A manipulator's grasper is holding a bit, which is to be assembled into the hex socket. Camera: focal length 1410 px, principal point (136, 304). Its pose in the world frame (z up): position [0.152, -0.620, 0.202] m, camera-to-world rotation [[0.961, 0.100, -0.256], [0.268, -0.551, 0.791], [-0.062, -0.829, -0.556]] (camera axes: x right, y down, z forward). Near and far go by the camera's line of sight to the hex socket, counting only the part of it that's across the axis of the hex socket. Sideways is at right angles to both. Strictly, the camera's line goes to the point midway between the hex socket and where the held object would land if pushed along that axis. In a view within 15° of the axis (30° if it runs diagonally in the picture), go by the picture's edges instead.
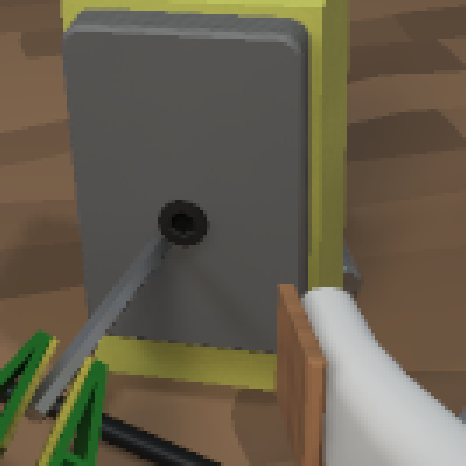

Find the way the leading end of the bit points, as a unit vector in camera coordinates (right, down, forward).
[0.39, -0.53, 0.75]
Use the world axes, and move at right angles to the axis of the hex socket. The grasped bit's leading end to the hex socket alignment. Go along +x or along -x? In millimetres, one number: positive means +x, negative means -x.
4
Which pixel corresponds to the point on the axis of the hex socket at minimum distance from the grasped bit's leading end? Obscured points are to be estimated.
(179, 230)
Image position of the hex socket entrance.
(182, 224)
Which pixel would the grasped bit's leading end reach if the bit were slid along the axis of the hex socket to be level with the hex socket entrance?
(163, 237)
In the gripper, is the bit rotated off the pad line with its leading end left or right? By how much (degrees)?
Right, 8°
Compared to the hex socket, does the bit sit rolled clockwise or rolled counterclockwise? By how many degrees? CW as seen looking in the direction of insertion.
Unclear from this view: probably between 61° clockwise and 17° clockwise. I'd look again from closer, or from another side.
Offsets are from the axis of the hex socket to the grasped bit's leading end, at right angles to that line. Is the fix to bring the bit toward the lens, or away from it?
Toward the lens, 5 mm.
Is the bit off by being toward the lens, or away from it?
Away from the lens, 5 mm.
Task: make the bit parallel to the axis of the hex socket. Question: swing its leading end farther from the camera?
Yes
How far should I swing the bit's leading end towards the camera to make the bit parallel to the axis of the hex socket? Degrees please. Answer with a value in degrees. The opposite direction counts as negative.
-3
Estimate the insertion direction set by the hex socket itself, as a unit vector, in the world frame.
[0.00, 1.00, 0.00]
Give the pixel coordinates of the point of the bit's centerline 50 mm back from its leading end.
(59, 378)
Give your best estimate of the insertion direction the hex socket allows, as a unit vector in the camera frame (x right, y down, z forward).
[0.27, -0.55, 0.79]
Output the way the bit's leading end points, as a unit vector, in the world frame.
[0.13, 0.99, 0.00]
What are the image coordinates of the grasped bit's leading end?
(160, 243)
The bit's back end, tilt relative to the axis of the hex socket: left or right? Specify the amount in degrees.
Left, 7°
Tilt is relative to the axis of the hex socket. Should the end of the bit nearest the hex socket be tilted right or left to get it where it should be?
left
